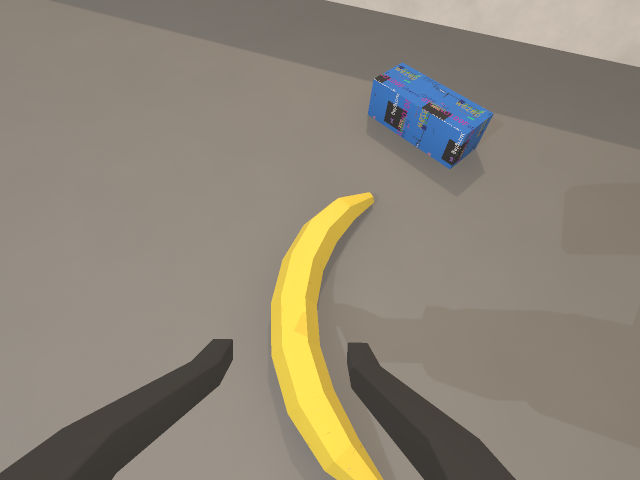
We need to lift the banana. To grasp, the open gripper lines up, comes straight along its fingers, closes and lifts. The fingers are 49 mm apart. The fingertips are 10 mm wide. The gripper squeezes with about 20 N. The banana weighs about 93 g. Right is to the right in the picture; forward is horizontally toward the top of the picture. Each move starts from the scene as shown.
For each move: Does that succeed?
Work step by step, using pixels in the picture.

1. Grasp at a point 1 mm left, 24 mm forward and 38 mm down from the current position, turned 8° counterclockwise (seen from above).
Open fingertips: (250, 330) and (337, 321)
Their height above the table: 35 mm
Way in: clear.
Between the pads: nothing. They close 8 mm short of it.
Answer: No

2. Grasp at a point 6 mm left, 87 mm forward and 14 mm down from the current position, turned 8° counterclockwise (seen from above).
Open fingertips: (246, 212) and (328, 206)
Their height above the table: 60 mm
Way in: clear.
Between the pads: nothing. They close 48 mm to the side of it.
Answer: No

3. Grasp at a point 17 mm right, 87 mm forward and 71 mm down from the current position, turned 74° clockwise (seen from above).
Open fingertips: (314, 232) and (331, 288)
Their height above the table: 2 mm
Way in: a finger hits the banana at (297, 293).
Answer: No

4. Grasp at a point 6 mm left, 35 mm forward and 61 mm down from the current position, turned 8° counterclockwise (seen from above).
Open fingertips: (249, 326) and (327, 318)
Their height above the table: 12 mm
Way in: clear.
The fingers overlap it by 22 mm from their tips.
Width at the pads: 29 mm
Once gripped, the pads press on it about 5° from head-on.
Weight: about 93 g
Center of mass: (314, 306)
The pads can hold that.
Answer: Yes

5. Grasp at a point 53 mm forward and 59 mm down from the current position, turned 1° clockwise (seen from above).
Open fingertips: (260, 291) and (335, 295)
Their height above the table: 15 mm
Way in: clear.
The fingers overlap it by 18 mm from their tips.
Width at the pads: 29 mm
Once gripped, the pads press on it about 10° from head-on.
Weight: about 93 g
Center of mass: (314, 306)
The pads can hold that.
Answer: Yes
